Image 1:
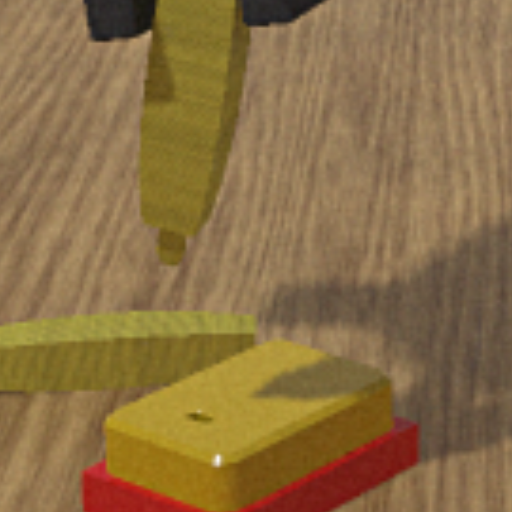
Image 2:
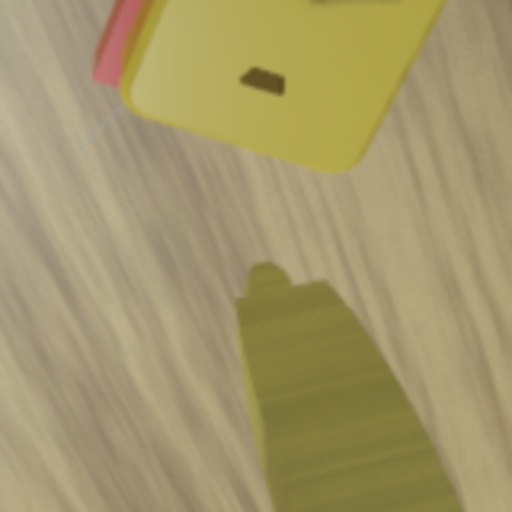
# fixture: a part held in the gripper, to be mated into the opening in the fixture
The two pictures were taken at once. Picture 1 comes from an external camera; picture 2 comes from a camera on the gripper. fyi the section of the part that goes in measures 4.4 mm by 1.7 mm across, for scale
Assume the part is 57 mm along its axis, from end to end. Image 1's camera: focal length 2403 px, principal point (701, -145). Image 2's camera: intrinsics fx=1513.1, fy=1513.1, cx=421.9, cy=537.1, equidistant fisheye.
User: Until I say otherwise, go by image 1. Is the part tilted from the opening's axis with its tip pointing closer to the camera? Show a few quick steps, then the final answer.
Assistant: If it were straight, the part would be seen about 69° from end-on
It's seen about 62° from end-on
Its rear end leans 69 - 62 = 7° closer to the camera, so its tip points farther from the camera
Answer: no
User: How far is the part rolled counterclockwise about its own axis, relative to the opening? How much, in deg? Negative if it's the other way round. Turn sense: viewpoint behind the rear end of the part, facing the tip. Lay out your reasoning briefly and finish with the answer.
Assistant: Across its tip, its midline runs from (163, 262) to (176, 265)
Matched to the opening, that would run from (165, 261) to (174, 266)
So it's rolled about 26° counterclockwise
Answer: 26
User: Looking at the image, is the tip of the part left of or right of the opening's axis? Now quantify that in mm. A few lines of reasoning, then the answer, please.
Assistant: Tip at (170, 264), opening at (200, 417)
Gap along the axis ≈ 26.0 mm
Pushed straight in, it lands at (177, 429)
Its miss has a component of 23.8 px left
Scale that way ≈ 6.82 px/mm
Offset = 23.8 / 6.82 = 3.5 mm
Answer: 3.5 mm left
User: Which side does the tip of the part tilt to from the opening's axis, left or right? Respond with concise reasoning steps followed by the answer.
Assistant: Tip at (170, 264)
30 mm back along its center line: (195, 78)
If it were straight, that would be at (161, 68)
The difference has a component of 33.2 px right
At about 7.1 px/mm, that's 33.2 / 7.1 = 4.7 mm
Its rear end leans asin(4.7 / 30) = 9° that way, so its tip points left
Answer: left
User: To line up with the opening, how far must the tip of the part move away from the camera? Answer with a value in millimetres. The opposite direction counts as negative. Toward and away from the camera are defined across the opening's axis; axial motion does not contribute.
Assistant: 3.4
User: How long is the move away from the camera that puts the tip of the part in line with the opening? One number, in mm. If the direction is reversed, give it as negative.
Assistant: 3.4
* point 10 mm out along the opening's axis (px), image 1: (197, 355)
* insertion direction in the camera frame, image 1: [0.00, 0.98, 0.20]
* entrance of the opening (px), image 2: (264, 80)
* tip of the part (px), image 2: (261, 265)
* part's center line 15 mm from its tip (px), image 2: (307, 377)
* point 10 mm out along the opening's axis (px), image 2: (270, 130)
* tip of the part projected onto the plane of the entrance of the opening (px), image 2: (247, 119)
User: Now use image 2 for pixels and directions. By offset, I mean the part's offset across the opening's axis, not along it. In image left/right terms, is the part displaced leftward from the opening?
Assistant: Yes
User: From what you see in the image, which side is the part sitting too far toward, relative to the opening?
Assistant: The left
